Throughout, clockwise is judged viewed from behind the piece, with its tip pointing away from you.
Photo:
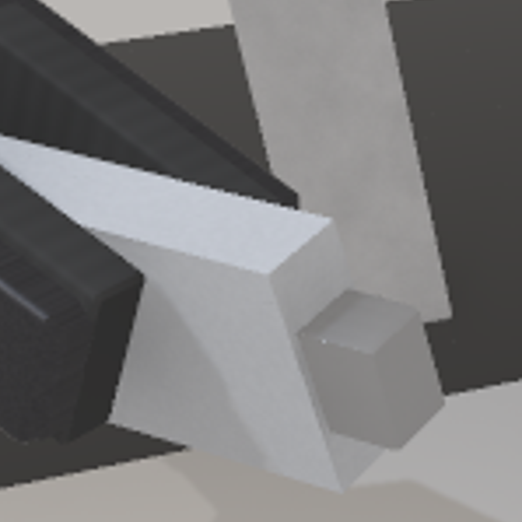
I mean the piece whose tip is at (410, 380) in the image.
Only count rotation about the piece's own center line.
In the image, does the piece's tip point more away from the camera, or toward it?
Toward

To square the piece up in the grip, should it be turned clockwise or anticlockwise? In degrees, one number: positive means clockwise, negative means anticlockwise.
-11.6

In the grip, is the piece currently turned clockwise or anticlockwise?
Clockwise
